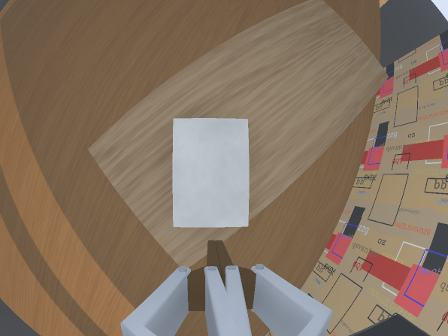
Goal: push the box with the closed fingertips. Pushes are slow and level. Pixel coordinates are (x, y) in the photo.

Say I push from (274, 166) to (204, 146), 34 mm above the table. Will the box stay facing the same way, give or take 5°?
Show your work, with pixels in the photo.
In the photo, it goes mostly left.
The center of mass is at (210, 172).
The push's line passes above the center of mass.
Pushing left, above the center of mass, turns it counterclockwise.
Answer: No.
